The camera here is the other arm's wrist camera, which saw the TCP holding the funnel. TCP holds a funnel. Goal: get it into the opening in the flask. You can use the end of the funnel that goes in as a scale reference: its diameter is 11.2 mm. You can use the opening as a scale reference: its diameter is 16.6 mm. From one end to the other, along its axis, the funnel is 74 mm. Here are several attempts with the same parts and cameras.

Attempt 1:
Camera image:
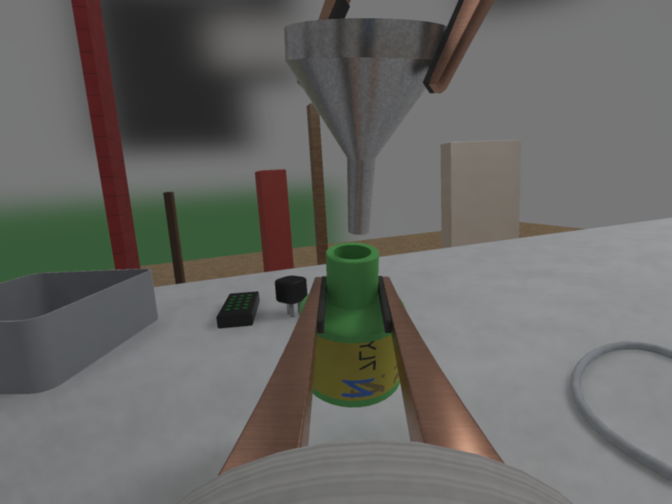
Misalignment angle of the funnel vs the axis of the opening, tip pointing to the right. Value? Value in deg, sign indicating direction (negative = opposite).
-1

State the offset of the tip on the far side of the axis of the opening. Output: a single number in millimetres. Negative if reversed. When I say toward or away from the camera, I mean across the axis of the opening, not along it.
-3.3

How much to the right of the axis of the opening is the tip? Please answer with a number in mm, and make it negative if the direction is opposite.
2.7

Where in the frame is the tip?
(358, 231)

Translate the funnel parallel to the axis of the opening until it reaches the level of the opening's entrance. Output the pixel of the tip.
(358, 254)

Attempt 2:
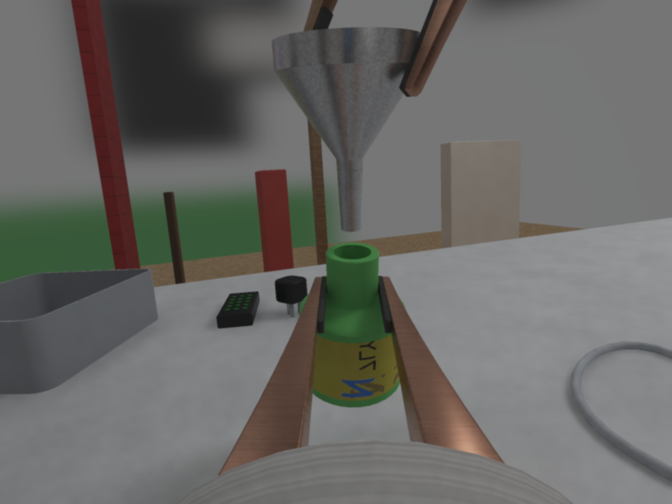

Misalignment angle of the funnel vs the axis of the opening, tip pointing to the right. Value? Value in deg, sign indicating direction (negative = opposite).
1

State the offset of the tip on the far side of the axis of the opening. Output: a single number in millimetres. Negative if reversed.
5.2

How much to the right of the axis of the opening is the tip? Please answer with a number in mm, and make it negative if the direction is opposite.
-0.6

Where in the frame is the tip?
(351, 228)

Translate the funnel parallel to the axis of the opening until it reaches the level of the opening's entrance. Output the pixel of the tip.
(351, 247)

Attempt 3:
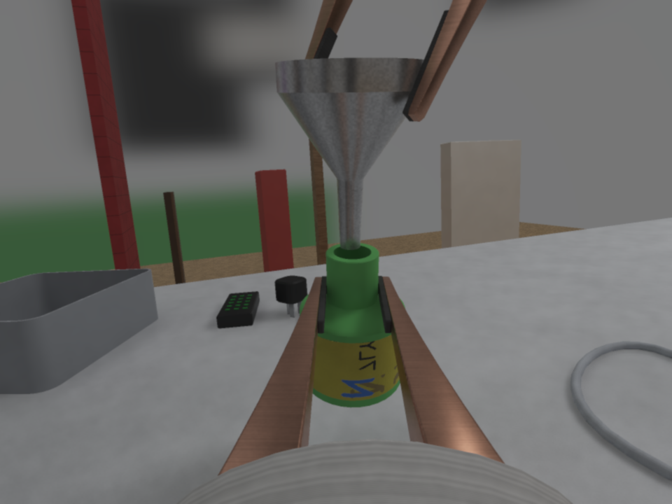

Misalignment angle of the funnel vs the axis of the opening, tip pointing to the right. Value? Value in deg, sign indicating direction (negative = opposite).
0

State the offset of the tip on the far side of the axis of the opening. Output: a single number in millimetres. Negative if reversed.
4.2

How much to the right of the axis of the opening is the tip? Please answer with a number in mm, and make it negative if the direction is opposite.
-1.0

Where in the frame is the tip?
(350, 246)

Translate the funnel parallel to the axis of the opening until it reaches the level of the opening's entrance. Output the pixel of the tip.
(350, 248)
